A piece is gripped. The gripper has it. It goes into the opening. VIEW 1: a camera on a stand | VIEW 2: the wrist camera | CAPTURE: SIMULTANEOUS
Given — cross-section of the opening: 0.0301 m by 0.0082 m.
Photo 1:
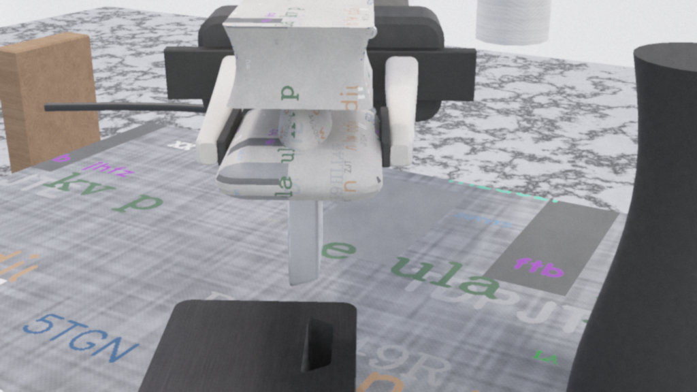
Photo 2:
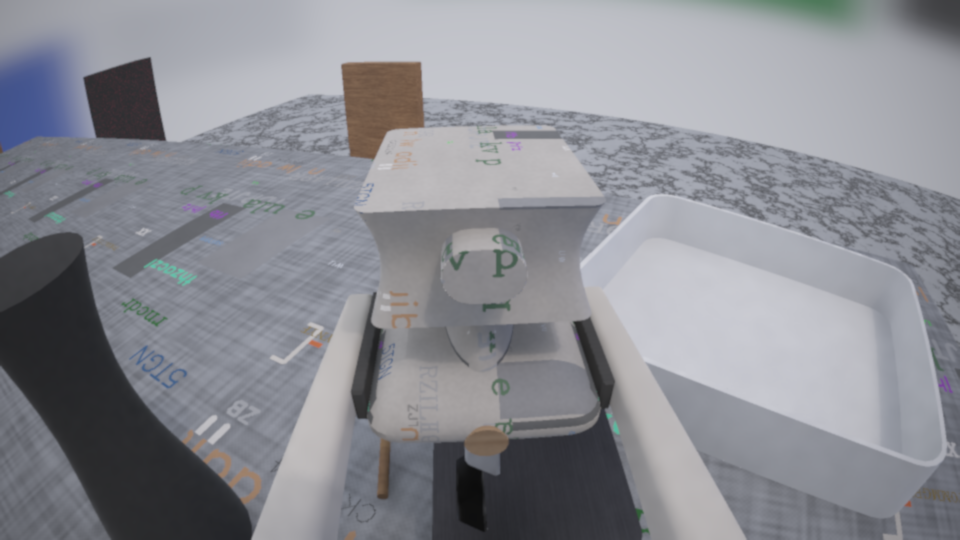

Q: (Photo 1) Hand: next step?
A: Shift the piece 3 mm to the right. Then slide it straight in.
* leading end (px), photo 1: [307, 262]
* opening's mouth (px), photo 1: [318, 343]
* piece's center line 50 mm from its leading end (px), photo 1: [305, 90]
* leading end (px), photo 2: [479, 430]
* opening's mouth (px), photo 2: [470, 488]
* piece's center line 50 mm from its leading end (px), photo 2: [476, 260]
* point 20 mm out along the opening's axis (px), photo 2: [468, 448]
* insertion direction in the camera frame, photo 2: [0.01, 0.85, 0.52]
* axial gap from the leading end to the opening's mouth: 27 mm
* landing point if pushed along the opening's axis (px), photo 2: [480, 487]
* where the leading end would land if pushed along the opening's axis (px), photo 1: [308, 344]
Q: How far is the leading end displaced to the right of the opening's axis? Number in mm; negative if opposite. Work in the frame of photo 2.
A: 3
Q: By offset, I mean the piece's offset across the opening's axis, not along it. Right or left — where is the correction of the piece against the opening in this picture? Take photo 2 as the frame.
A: Left
